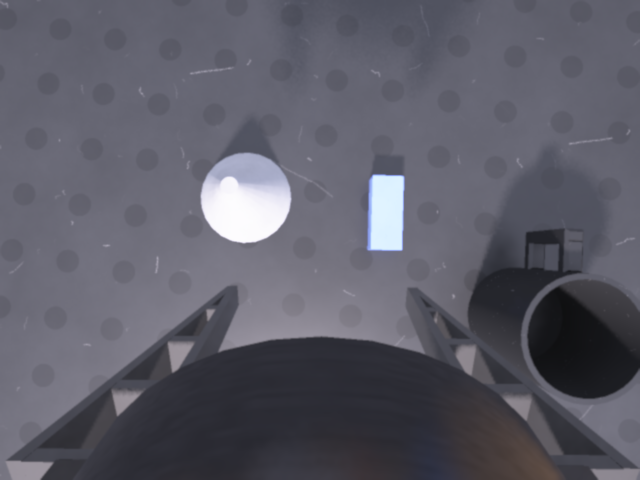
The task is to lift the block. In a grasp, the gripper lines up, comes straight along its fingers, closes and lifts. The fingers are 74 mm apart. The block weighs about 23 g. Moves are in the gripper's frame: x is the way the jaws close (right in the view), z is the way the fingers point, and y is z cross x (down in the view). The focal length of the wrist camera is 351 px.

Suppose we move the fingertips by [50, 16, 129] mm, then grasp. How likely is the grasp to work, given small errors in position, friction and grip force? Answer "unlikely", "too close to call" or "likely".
likely

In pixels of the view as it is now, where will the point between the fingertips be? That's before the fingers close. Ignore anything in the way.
[385, 240]

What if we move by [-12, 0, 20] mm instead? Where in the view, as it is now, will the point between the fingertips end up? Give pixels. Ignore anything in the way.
[298, 278]

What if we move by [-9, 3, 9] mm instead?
[301, 292]

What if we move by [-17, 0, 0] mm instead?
[284, 295]

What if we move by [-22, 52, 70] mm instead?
[288, 317]
